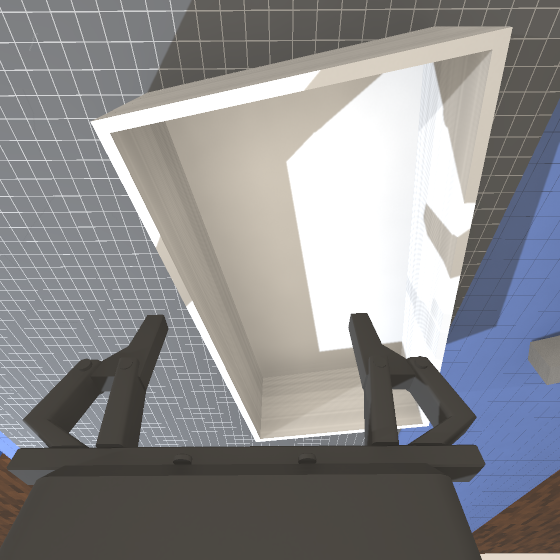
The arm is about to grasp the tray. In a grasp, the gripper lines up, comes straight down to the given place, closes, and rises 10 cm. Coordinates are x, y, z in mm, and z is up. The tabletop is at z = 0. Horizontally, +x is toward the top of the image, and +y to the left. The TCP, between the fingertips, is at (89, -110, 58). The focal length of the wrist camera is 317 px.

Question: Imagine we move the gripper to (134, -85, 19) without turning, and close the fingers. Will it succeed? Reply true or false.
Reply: true
